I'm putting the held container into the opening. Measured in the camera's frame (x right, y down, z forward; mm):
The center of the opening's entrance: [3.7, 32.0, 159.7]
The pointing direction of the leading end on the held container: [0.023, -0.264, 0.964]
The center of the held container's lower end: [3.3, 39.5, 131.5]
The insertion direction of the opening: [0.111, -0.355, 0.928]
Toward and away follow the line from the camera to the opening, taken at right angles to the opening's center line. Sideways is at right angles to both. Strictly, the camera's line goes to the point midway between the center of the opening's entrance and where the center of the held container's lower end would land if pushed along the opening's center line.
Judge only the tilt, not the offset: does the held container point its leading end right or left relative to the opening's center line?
Left

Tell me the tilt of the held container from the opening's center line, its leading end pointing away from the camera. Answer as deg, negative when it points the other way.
6

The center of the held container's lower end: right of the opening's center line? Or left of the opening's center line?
Right

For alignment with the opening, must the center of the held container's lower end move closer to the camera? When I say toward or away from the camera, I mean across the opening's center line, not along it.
No
